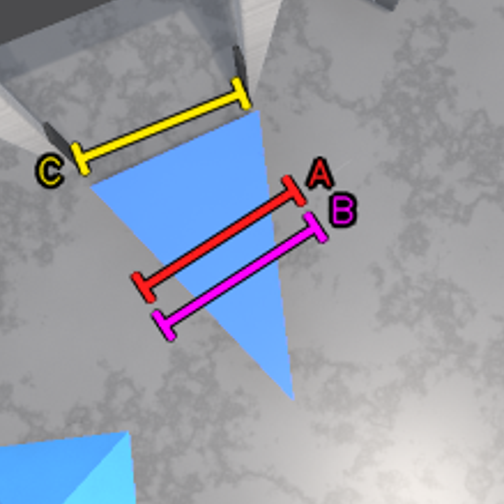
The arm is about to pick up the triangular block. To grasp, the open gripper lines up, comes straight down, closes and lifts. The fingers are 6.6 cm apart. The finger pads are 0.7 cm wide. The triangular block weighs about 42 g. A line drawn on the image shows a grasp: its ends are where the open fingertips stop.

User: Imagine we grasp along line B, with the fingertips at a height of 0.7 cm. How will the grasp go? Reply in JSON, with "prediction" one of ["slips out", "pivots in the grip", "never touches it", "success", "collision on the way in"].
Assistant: {"prediction": "success"}
